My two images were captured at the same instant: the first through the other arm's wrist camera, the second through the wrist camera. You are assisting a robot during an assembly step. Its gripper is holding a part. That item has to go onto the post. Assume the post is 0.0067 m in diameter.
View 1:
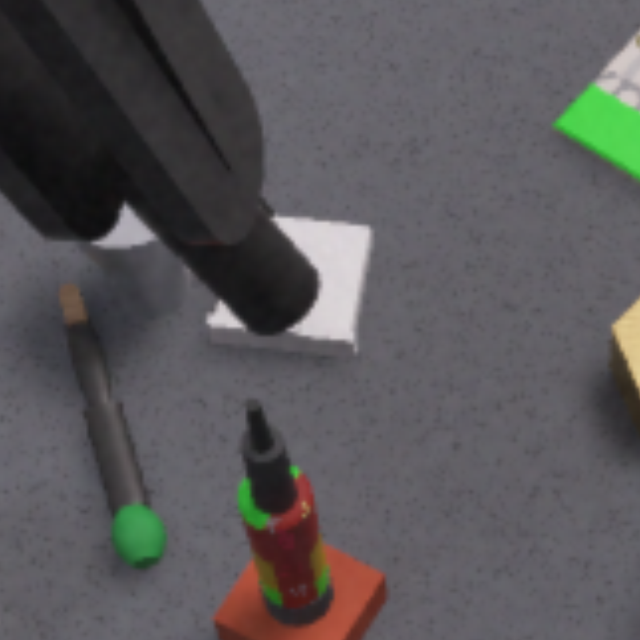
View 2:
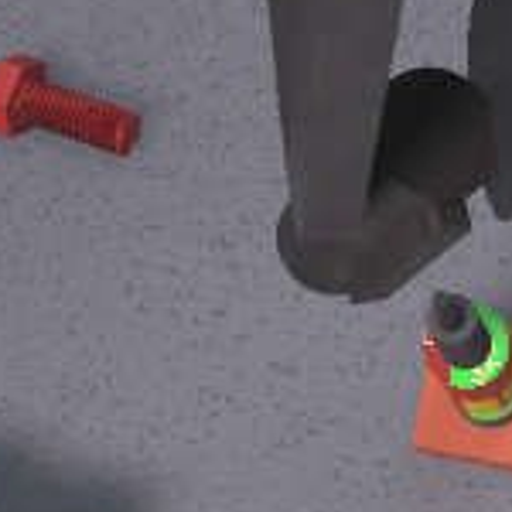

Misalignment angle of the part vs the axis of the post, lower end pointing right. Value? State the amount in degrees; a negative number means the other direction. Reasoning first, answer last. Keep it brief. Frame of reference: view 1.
Lower end at [282, 298]
10 mm back along its center line: [236, 249]
If it were straight, that would be at [273, 251]
The difference has a component of 35.4 px left
At about 8.89 px/mm, that's 35.4 / 8.89 = 4.0 mm
Its upper end leans asin(4.0 / 10) = 24° that way, so its lower end points right
Answer: 24
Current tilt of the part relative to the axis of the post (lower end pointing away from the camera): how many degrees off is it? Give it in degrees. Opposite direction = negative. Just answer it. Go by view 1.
-12
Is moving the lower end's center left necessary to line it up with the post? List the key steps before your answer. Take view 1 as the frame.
Lower end at [282, 298], post at [252, 404]
Gap along the axis ≈ 29.0 mm
Pushed straight on, it lands at [304, 415]
Its miss has a component of 48.3 px right
Scale that way ≈ 7.69 px/mm
Offset = 48.3 / 7.69 = 6.3 mm
Answer: Yes
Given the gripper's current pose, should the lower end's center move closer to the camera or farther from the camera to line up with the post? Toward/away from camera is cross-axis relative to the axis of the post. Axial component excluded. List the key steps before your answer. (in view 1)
View 1: lower end at [282, 298], post at [252, 404]
View 2: lower end at [330, 241], post at [440, 298]
Let g be the gap along the axis, d the offset away from view 1's camera, and s the offset to the right in view 1
s ≈ 6.3 mm
In view 1 it looks 11.4 mm out along the axis: 0.49 g + 0.87 d - 0.02 s = 11.4
In view 2 it looks 9.6 mm out along the axis: 0.24 g - 0.97 d - 0.06 s = 9.6
Solving: g = 29.0 mm, d = -3.1 mm
Answer: Farther
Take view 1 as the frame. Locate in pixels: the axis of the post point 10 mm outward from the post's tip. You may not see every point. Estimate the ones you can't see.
[243, 366]
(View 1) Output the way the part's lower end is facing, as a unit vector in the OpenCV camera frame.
[0.42, 0.45, 0.79]
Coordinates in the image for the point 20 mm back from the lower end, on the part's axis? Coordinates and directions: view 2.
[395, 174]
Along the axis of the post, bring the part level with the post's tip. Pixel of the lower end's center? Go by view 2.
[377, 304]
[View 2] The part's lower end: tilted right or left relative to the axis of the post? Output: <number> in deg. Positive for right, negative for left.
-26
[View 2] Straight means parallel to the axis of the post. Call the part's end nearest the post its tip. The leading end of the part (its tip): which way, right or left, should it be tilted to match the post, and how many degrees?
Right, 26°
